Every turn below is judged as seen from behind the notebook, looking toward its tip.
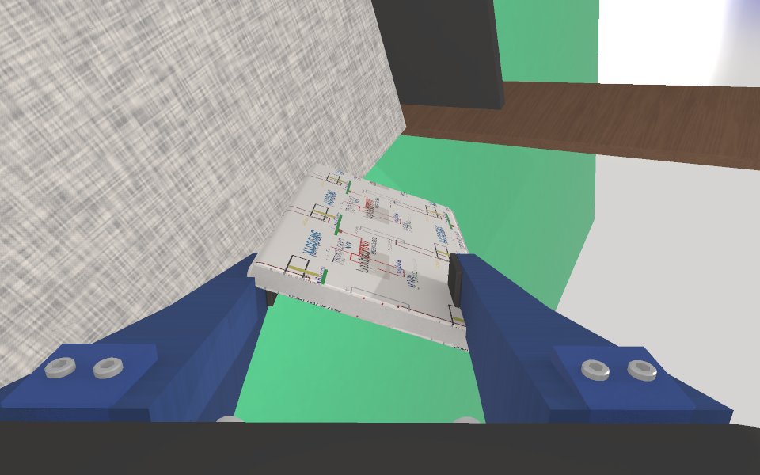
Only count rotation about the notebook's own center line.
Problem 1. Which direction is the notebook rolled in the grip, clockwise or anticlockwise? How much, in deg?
18° clockwise
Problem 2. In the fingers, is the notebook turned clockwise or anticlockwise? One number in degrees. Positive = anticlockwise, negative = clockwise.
-18
